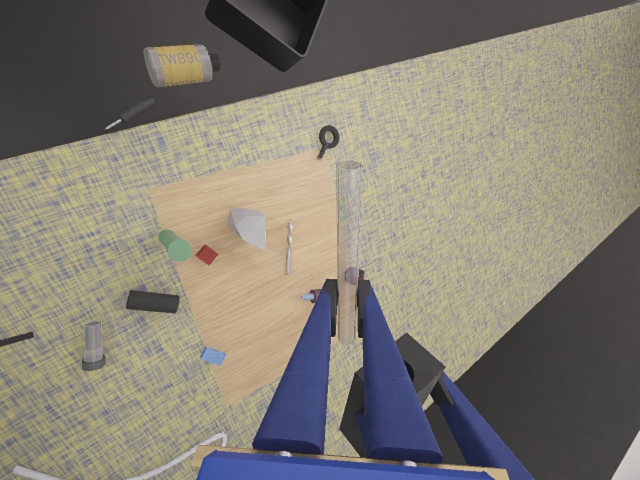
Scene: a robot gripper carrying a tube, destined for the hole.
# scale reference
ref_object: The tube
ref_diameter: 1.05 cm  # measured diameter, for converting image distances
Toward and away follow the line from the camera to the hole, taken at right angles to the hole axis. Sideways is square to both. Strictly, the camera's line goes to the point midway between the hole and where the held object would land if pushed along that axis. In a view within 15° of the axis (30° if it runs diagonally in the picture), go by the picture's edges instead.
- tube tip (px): x=346, y=337
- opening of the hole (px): x=399, y=371
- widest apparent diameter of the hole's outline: 32 px
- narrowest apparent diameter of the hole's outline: 25 px
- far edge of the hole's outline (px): x=402, y=359
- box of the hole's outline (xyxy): [384, 358, 414, 386]
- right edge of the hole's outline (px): x=414, y=377
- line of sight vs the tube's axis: 39°
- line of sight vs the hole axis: 34°
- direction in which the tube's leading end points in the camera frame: [0.04, 0.83, 0.55]
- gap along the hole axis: 0.005 m
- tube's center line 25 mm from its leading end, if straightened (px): x=352, y=309
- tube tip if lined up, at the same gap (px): x=401, y=366
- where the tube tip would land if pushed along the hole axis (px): x=345, y=343
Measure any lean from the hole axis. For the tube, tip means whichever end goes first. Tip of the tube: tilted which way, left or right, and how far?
8° to the right
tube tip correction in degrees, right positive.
-8
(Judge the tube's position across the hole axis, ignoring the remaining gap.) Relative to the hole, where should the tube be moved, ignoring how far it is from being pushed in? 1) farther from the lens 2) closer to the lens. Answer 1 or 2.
2
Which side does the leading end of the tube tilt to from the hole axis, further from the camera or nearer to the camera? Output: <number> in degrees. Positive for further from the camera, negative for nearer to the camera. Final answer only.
-2
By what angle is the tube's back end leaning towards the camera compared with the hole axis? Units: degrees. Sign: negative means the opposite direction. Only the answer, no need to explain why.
-2
